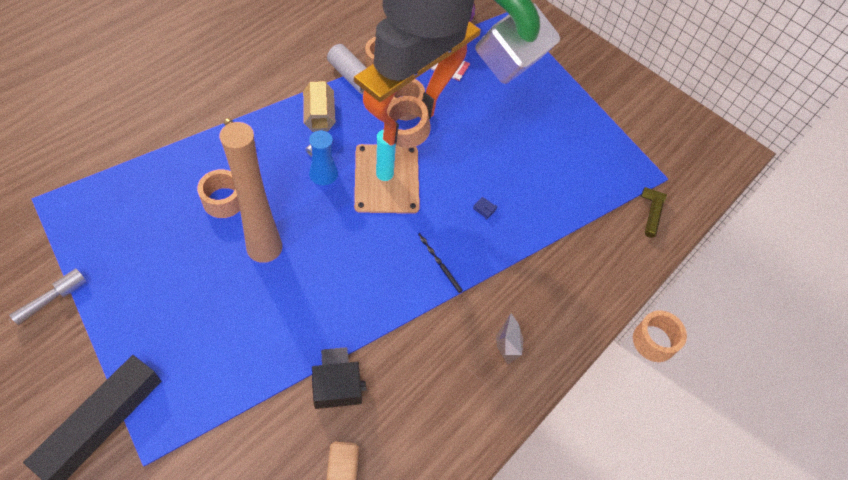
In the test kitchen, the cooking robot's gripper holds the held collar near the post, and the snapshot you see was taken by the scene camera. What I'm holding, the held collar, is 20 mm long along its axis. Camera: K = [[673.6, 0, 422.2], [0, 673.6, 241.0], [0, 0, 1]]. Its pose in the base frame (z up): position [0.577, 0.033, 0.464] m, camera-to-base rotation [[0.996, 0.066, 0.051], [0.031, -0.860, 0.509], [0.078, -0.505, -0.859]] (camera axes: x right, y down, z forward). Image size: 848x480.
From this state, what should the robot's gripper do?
Tilt the held collar's tail end 11° right and 10° away from the camera, pivoting on its bottom. Move the held collar 16.9 mm left. Then push it straight on.
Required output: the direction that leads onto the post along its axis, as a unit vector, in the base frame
[0.00, 0.00, -1.00]
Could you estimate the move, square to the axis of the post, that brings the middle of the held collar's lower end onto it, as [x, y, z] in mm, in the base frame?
[-16.9, -1.4, 0.0]
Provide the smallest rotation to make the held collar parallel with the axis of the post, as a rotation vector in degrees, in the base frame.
[-10, 11, 0]
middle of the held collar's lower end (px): (409, 128)
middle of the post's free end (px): (386, 136)
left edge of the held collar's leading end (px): (387, 129)
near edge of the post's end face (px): (386, 144)
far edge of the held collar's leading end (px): (409, 110)
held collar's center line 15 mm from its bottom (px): (406, 118)
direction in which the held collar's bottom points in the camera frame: [0.12, 0.35, 0.93]
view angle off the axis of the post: 39°
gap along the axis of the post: 9.8 mm
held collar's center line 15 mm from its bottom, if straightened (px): (410, 115)
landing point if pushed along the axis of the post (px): (408, 137)
